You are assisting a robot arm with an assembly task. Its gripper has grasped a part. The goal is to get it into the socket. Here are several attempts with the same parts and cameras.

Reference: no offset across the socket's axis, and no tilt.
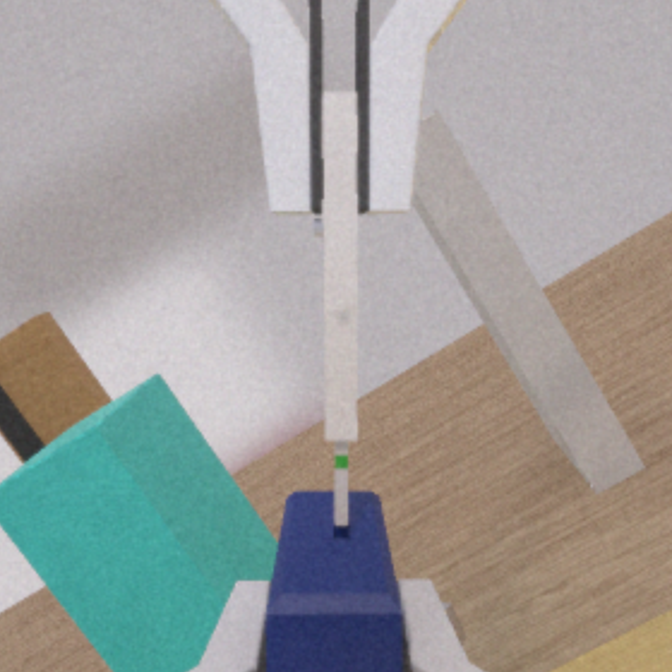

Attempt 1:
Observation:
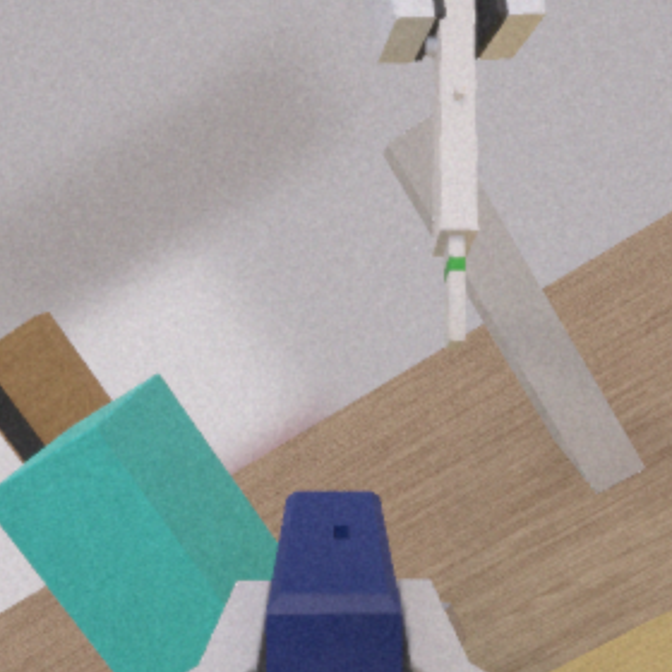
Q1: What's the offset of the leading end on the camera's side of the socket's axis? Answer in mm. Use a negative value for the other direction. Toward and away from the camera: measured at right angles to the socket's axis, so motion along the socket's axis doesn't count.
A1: +11.5

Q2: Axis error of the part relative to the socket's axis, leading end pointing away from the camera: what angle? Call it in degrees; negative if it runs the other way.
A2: -23
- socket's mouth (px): [341, 532]
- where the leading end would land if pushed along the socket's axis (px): [450, 572]
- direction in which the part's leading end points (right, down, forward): [-0.04, 0.97, -0.25]

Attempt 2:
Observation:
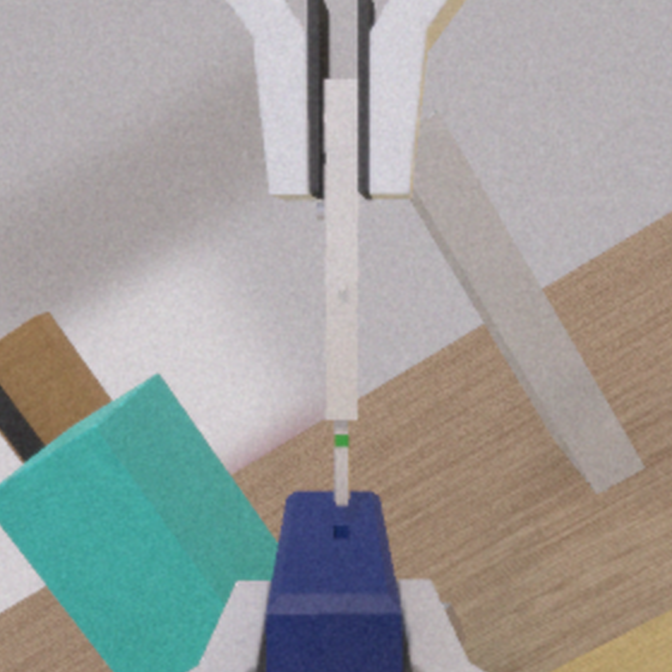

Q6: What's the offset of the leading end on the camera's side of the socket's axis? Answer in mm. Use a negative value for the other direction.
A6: -2.1

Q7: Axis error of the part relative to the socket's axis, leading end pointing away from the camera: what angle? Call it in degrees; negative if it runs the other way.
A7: -1
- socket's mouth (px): [341, 532]
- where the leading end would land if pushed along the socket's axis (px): [342, 526]
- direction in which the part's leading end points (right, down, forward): [0.00, 0.99, 0.13]
